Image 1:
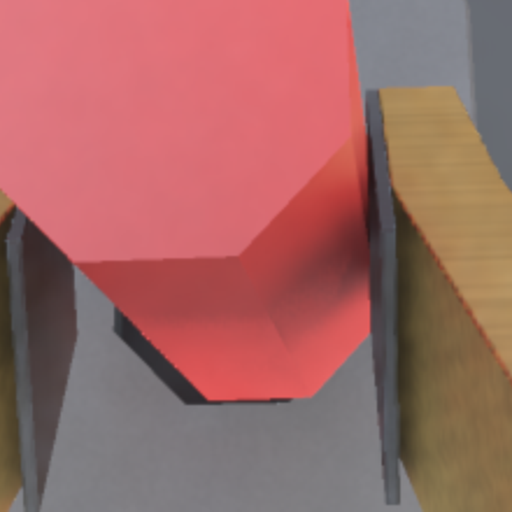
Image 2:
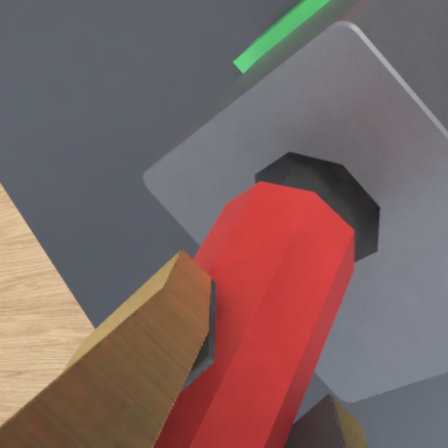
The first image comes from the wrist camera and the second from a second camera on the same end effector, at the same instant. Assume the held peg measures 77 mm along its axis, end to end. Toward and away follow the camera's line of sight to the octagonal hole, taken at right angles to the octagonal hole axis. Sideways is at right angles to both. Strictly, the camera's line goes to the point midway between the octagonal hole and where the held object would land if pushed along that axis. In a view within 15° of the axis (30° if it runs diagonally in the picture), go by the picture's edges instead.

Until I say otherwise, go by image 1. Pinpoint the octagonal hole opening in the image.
x=236, y=277

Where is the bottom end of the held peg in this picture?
x=258, y=273

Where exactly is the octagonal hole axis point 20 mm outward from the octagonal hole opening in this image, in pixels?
x=241, y=241

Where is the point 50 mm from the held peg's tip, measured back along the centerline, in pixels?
x=204, y=161

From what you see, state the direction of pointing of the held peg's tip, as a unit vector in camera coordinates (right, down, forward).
[0.05, 0.39, 0.92]

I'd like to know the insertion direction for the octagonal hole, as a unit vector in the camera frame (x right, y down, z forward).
[-0.07, 0.39, 0.92]

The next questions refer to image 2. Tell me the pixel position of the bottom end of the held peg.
x=289, y=236

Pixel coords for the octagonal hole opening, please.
x=315, y=212

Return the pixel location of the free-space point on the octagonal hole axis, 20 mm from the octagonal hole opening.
x=270, y=277

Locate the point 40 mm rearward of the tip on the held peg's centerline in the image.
x=200, y=417

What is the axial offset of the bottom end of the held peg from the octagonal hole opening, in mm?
11.2 mm

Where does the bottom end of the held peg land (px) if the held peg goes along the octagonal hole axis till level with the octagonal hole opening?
x=314, y=201

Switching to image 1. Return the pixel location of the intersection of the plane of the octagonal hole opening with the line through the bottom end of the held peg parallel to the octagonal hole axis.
x=254, y=292

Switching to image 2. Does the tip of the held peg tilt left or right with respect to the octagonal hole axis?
left

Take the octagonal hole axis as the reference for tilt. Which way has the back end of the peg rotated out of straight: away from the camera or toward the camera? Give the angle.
Away from the camera, 2°

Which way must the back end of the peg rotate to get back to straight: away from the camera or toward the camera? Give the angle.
Toward the camera, 2°

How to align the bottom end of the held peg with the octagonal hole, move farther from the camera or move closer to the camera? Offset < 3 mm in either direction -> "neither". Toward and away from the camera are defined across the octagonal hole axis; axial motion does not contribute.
neither
